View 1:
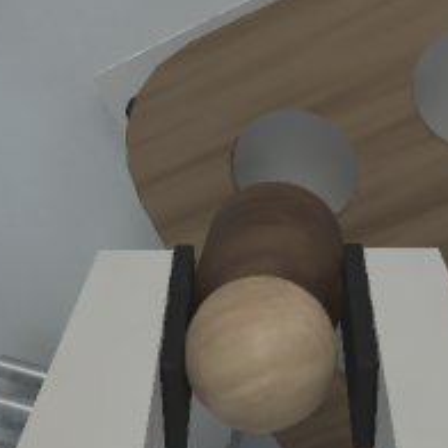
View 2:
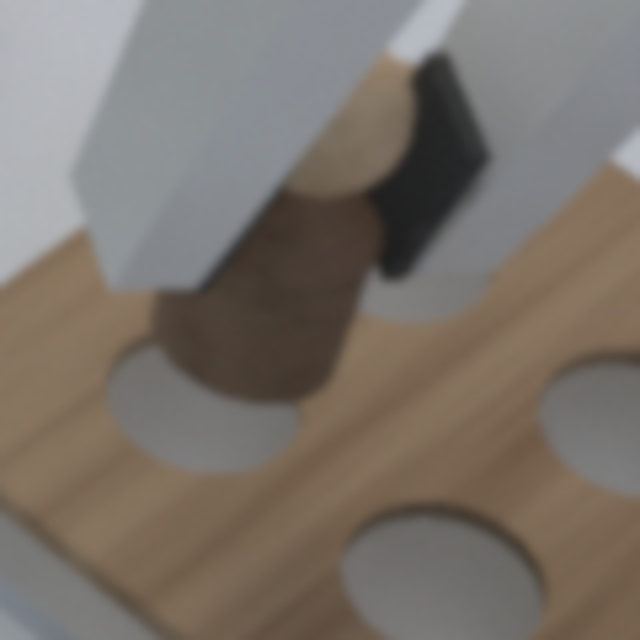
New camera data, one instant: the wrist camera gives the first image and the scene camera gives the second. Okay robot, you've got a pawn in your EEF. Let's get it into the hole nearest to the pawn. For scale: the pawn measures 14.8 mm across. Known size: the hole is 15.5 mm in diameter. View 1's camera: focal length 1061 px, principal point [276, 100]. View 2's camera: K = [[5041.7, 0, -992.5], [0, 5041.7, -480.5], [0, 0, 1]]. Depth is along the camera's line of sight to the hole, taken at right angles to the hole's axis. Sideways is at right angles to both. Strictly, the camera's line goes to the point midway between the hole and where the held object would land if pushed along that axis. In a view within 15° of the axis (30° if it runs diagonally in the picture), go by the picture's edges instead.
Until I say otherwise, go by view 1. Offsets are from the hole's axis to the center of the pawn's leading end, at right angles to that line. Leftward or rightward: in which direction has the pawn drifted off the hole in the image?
Rightward
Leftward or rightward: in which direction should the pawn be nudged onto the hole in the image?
Leftward
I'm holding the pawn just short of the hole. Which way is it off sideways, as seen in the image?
Right.
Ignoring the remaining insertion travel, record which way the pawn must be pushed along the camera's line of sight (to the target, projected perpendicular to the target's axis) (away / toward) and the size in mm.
Toward, 3.9 mm
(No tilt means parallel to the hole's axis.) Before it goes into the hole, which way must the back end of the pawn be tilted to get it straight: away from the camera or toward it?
The back end must be tilted 4° away from the camera.
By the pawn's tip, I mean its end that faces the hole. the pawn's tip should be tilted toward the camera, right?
yes
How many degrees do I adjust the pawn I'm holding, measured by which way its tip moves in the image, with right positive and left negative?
7°
